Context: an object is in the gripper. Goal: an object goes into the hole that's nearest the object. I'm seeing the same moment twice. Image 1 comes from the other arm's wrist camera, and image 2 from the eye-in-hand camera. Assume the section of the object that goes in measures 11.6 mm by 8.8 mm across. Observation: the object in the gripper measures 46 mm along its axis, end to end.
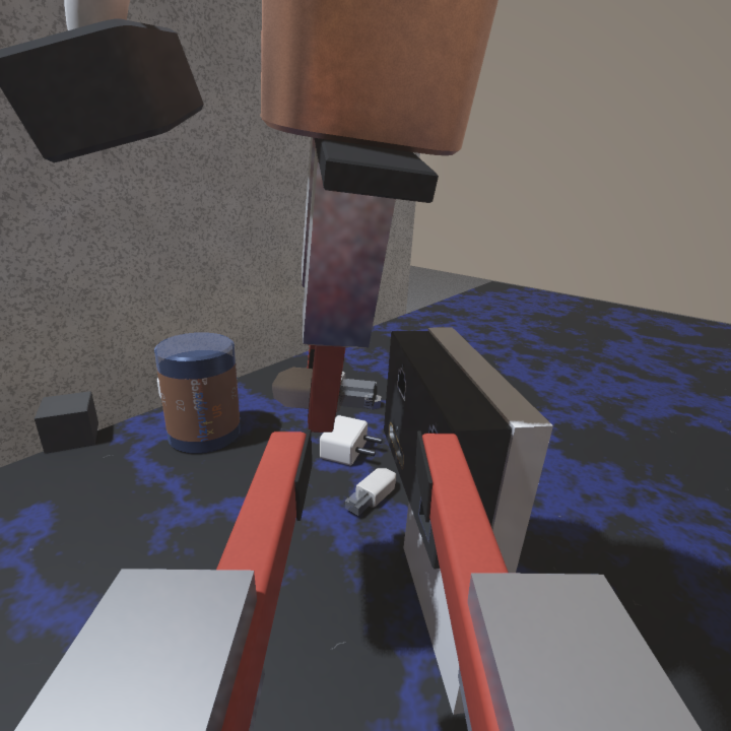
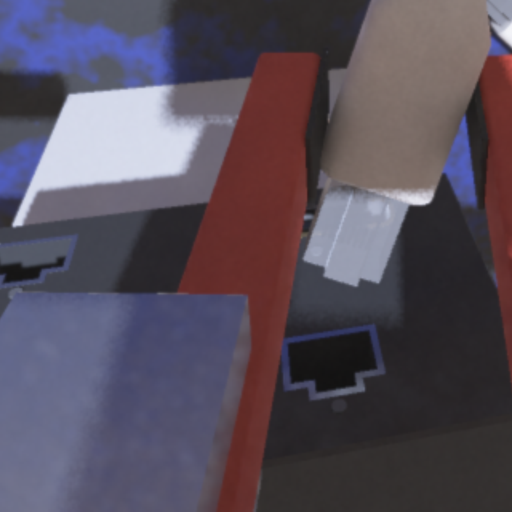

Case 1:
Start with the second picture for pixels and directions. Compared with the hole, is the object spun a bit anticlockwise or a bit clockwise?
clockwise

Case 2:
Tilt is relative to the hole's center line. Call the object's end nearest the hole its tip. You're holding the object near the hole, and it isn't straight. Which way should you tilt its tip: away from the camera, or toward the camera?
away

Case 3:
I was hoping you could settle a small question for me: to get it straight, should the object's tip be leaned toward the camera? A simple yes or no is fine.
No

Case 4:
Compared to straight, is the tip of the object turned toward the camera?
Yes

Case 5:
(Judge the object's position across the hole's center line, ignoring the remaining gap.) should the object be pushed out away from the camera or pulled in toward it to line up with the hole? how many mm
pulled in toward the camera, 7 mm

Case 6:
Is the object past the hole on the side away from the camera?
Yes

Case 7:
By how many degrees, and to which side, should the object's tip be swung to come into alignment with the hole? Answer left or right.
19.9 degrees, right

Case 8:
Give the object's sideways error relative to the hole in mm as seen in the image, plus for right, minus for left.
+2 mm

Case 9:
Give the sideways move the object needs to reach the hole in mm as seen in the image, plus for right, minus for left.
-2 mm

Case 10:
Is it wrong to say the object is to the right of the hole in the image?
No
